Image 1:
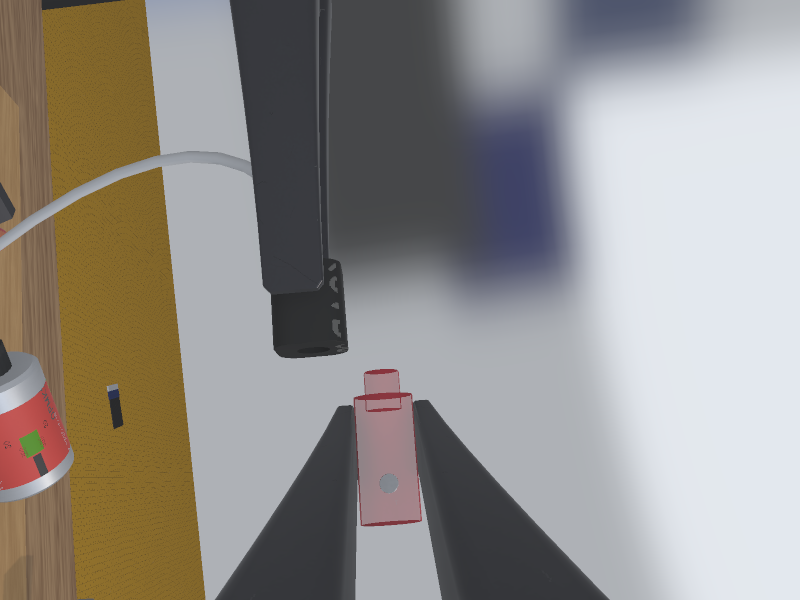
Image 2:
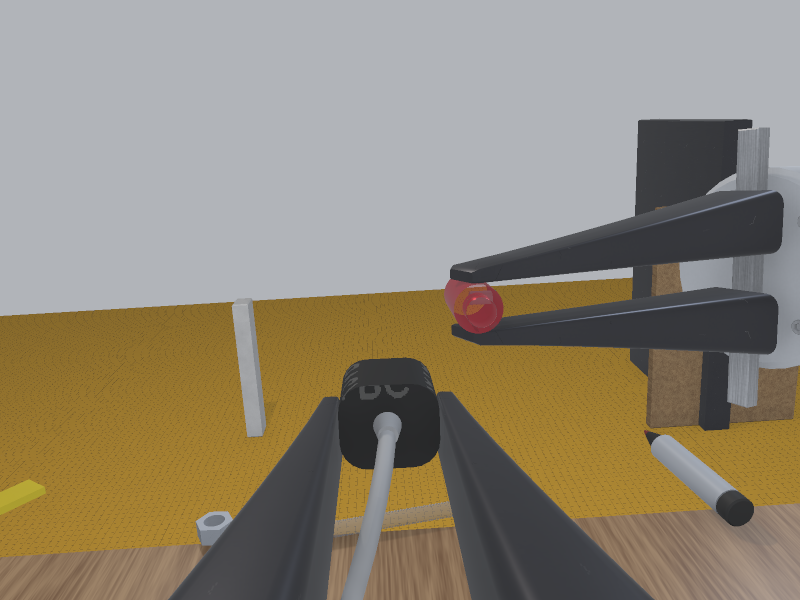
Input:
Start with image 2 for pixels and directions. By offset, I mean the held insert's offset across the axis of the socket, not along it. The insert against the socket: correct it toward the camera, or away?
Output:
away
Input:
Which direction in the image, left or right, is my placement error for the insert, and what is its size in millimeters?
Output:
Right, 29.2 mm
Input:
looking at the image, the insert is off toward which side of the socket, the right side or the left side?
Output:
the right side
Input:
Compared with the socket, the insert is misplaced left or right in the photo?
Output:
Right
